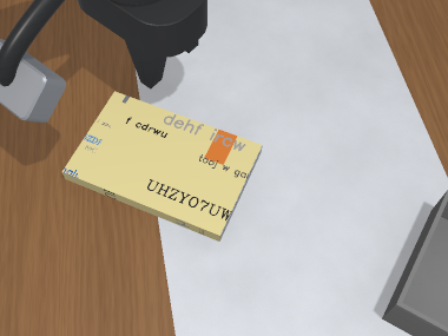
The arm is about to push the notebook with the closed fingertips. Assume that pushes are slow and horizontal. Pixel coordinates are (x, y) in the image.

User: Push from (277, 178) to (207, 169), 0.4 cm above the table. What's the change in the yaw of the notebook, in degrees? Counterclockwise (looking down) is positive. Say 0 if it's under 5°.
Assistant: 0
